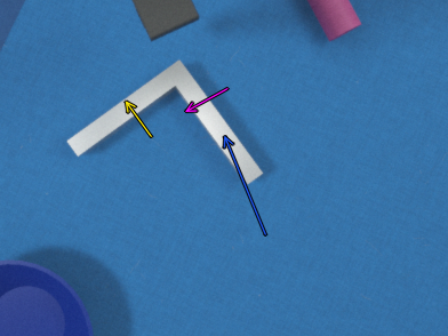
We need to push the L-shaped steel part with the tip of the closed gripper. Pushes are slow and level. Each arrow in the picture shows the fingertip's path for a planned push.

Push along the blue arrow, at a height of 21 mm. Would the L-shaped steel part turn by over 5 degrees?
Yes
